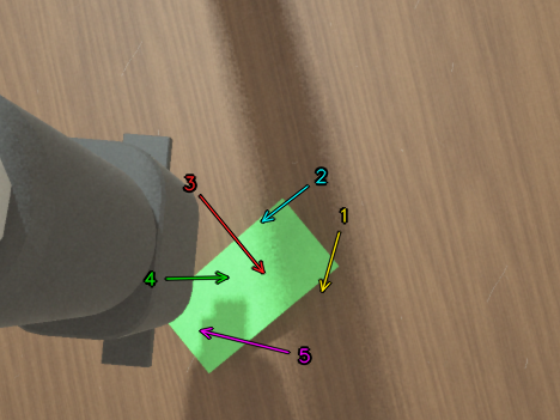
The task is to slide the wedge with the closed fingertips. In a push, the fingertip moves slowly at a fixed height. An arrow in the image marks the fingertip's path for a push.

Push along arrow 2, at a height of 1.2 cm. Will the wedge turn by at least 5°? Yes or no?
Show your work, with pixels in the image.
The push goes from (307, 186) to (262, 221).
In the image, it goes mostly left.
The center of mass is at (263, 274).
The push's line passes above the center of mass.
Pushing left, above the center of mass, turns it counterclockwise.
Answer: Yes
